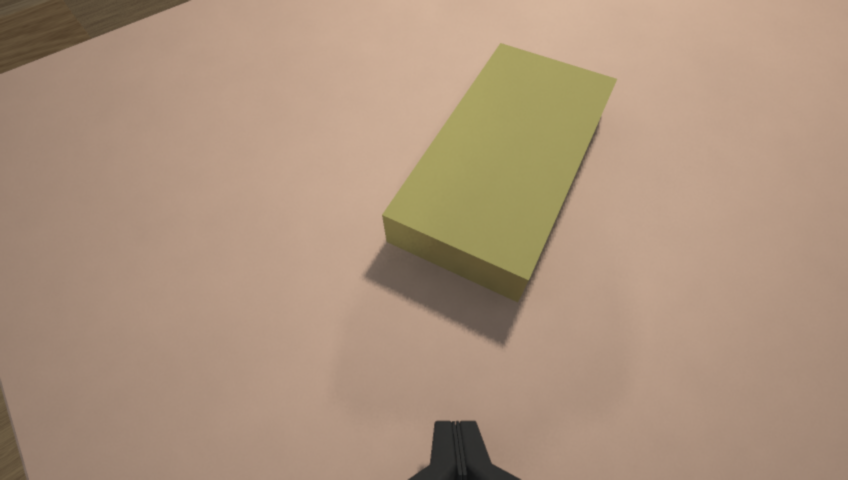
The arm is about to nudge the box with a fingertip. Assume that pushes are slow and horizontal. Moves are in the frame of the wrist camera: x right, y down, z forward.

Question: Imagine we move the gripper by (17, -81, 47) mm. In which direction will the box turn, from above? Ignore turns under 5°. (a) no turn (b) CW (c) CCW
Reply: a

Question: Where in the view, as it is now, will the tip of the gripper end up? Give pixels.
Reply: (484, 223)
